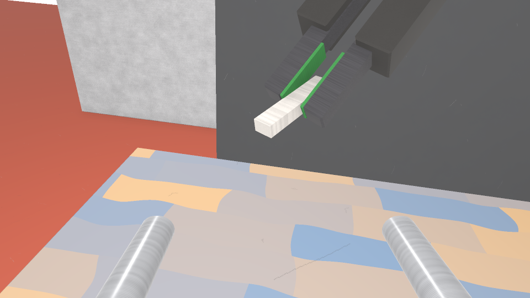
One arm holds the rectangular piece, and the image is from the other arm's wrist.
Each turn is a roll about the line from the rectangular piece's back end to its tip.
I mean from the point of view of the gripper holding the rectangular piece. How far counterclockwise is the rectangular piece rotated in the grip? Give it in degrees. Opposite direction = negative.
-10
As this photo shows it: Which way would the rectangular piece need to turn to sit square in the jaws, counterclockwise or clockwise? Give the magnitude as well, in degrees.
clockwise, 10°
